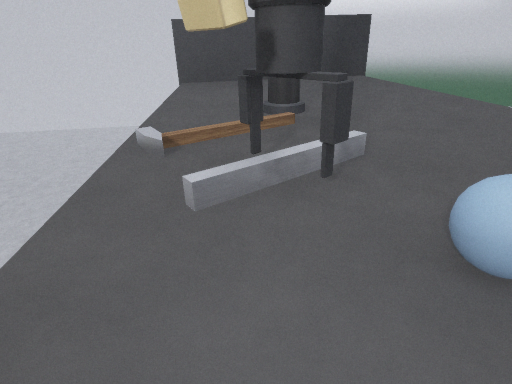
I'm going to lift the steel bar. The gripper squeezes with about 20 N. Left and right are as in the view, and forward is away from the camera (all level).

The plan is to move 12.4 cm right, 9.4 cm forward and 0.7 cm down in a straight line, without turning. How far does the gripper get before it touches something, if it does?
All the way
